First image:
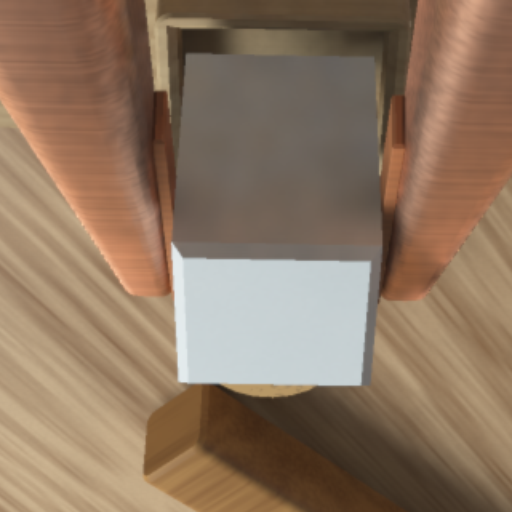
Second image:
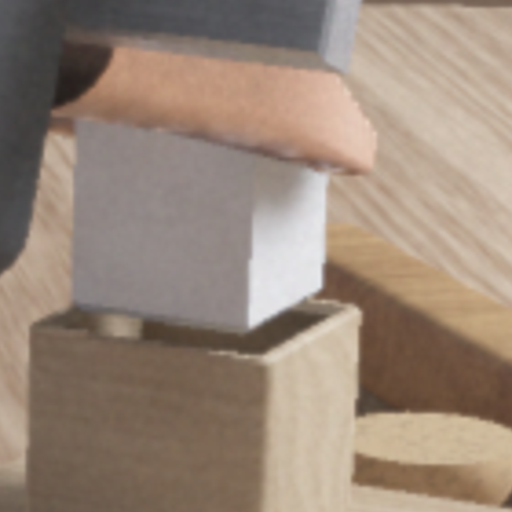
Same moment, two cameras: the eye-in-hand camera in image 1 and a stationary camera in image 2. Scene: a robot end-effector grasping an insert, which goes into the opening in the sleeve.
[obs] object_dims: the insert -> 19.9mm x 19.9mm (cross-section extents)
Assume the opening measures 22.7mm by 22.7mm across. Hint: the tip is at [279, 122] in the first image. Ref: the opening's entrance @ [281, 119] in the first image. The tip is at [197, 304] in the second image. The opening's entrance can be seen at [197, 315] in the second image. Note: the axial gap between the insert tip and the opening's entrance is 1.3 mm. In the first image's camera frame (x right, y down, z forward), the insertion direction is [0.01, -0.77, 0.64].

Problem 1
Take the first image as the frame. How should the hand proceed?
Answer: It's lined up and straight, so slide it straight in.
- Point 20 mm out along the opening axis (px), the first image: [279, 244]
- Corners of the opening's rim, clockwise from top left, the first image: [176, 33], [389, 37], [376, 197], [183, 194]
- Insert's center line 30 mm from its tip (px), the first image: [275, 319]
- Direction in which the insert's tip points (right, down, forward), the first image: [0.01, -0.77, 0.64]
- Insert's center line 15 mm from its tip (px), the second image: [202, 163]
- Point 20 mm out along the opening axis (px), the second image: [204, 126]
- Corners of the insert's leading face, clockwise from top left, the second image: [84, 310], [154, 276], [307, 298], [242, 334]
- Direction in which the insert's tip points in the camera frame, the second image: [-0.05, 0.95, 0.32]
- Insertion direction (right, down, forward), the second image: [-0.05, 0.95, 0.32]
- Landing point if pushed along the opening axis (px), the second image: [197, 316]
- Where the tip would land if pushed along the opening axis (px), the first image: [279, 114]
